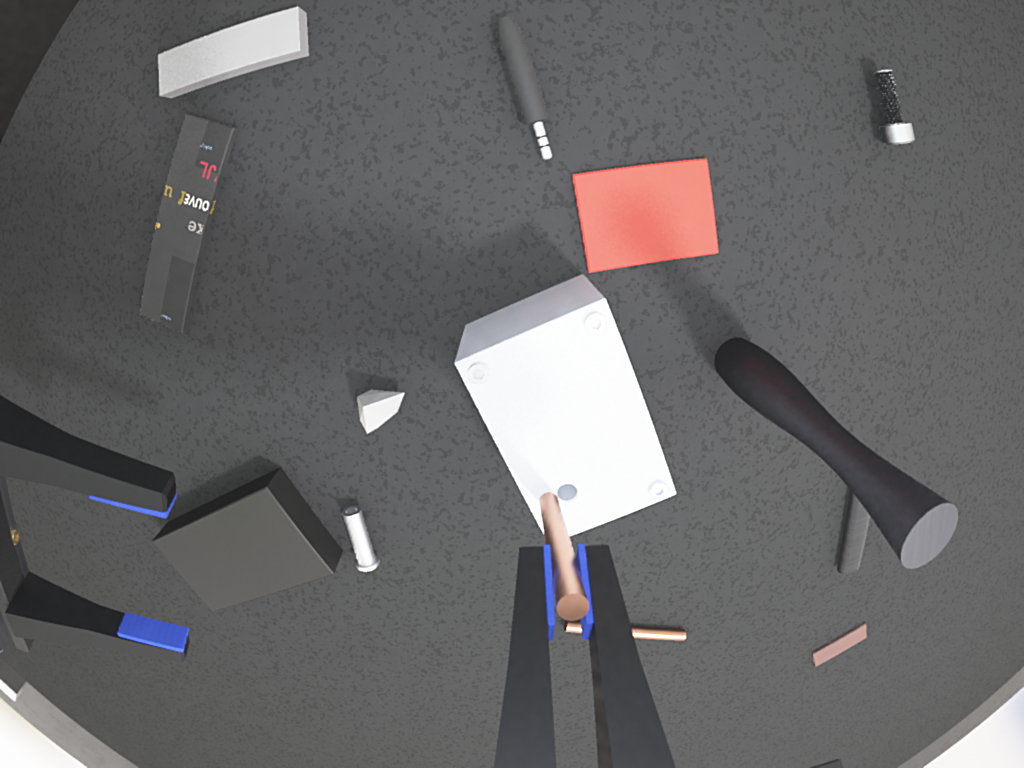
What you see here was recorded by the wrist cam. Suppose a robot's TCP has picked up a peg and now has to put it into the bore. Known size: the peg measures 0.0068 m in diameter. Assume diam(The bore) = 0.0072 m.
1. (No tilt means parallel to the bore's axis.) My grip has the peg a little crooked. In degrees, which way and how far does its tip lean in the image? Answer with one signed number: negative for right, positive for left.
2.3°
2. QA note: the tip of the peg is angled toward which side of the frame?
Left
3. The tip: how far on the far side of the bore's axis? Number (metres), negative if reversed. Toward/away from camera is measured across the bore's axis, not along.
0.0001
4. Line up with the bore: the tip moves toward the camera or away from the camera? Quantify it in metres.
Toward, 0.0001 m
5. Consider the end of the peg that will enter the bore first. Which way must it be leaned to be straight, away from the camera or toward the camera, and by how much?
Toward the camera, 15.4°
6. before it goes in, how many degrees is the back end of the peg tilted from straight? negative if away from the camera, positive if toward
+15.4°
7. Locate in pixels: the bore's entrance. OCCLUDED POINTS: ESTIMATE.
(567, 493)
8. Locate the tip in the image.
(548, 501)
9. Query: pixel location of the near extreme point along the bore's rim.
(565, 484)
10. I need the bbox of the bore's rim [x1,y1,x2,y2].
[556, 484, 577, 502]
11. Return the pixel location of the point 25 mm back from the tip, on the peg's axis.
(555, 528)
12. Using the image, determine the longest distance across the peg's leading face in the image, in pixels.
20 px
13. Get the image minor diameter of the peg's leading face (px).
19 px
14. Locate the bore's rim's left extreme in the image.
(556, 495)
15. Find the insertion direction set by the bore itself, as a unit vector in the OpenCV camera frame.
[-0.01, -0.36, 0.93]
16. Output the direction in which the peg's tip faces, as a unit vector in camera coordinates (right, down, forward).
[0.00, -0.10, 1.00]
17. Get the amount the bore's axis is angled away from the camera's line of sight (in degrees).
33.9 degrees
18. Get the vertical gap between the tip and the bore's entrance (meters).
0.0029 m
